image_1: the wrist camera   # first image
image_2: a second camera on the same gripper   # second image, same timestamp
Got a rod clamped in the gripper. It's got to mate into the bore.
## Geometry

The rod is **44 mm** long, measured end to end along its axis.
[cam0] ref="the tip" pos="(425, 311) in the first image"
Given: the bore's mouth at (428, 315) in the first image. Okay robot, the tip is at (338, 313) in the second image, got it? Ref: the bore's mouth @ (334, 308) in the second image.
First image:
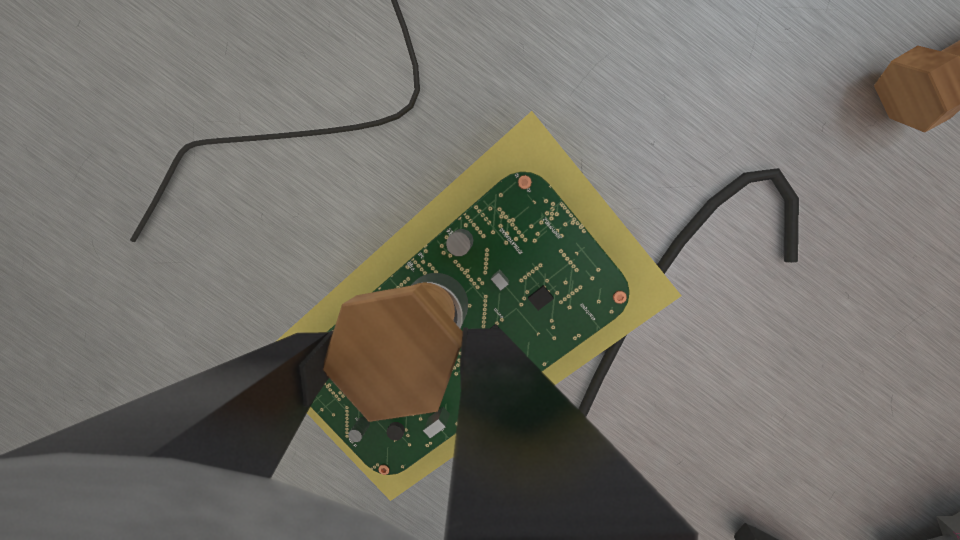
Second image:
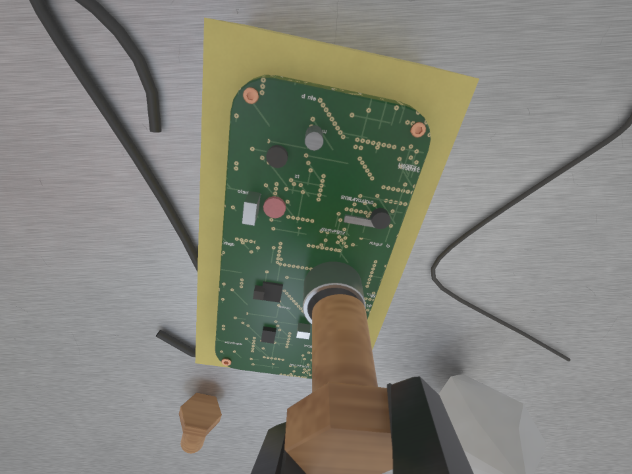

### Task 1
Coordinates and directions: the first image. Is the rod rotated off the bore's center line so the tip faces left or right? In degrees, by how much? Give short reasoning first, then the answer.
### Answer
Tip at (425, 311)
30 mm back along its center line: (404, 339)
If it were straight, that would be at (397, 349)
The difference has a component of 6.8 px right
At about 3.92 px/mm, that's 6.8 / 3.92 = 1.7 mm
Its rear end leans asin(1.7 / 30) = 3° that way, so its tip points left
So: Left, 3°
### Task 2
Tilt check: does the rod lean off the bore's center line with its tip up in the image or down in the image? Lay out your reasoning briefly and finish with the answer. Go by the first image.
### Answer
Tip at (425, 311)
30 mm back along its center line: (404, 339)
If it were straight, that would be at (397, 349)
The difference has a component of 9.8 px up in the image
At about 3.77 px/mm, that's 9.8 / 3.77 = 2.6 mm
Its rear end leans asin(2.6 / 30) = 5° that way, so its tip points down in the image
So: Down
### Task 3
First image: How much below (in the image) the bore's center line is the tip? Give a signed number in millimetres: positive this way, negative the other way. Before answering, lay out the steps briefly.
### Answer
Tip at (425, 311), bore at (428, 315)
Gap along the axis ≈ 1.0 mm
Pushed straight in, it lands at (426, 310)
Its miss has a component of 5.3 px up in the image
Scale that way ≈ 3.01 px/mm
Offset = 5.3 / 3.01 = 1.8 mm
So: -1.8
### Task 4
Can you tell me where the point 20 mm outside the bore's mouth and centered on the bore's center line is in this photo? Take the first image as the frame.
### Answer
(412, 339)
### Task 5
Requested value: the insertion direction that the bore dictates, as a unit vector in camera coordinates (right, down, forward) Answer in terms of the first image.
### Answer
[0.12, -0.23, 0.97]
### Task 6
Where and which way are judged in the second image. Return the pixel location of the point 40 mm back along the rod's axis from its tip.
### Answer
(348, 437)
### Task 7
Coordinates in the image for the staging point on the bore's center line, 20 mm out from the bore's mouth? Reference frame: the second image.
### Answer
(337, 355)
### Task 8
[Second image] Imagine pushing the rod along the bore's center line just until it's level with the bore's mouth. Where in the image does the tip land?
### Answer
(338, 311)
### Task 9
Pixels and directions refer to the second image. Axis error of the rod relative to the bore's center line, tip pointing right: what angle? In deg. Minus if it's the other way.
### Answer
0
